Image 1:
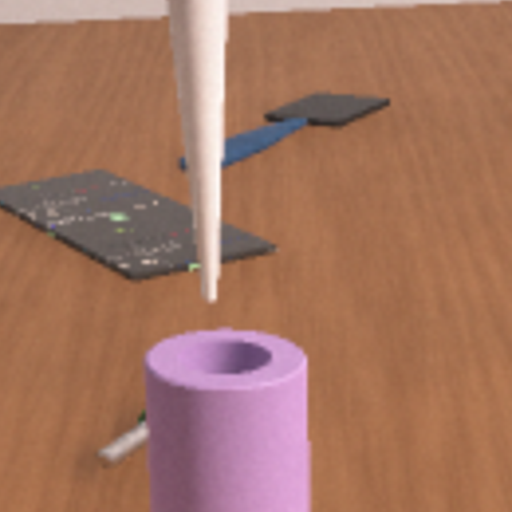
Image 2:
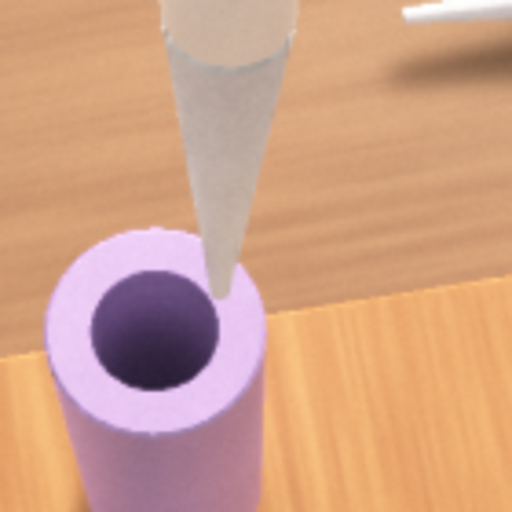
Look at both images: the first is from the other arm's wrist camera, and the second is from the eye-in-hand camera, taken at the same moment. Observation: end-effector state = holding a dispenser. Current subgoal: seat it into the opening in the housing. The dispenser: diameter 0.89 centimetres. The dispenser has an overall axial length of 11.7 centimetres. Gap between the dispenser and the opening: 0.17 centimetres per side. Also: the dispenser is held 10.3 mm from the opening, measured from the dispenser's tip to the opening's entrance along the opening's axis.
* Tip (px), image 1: (209, 298)
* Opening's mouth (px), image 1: (224, 356)
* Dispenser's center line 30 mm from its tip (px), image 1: (199, 66)
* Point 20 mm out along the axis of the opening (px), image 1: (219, 211)
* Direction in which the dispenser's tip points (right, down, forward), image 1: [0.10, 0.95, 0.28]
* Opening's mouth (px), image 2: (154, 330)
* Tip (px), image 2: (220, 291)
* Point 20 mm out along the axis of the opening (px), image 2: (144, 250)
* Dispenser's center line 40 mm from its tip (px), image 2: (226, 90)
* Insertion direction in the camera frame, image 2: [-0.02, 0.32, 0.95]
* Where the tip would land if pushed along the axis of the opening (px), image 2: (221, 330)
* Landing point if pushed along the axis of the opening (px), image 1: (212, 374)

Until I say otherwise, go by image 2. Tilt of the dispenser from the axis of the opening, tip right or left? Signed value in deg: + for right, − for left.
-1

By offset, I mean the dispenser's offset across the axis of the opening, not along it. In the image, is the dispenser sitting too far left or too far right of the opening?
Right

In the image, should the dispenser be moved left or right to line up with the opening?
Left

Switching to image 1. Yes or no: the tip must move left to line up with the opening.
No

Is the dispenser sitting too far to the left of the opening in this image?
Yes

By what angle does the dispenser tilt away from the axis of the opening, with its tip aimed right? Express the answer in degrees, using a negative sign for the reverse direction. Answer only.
1
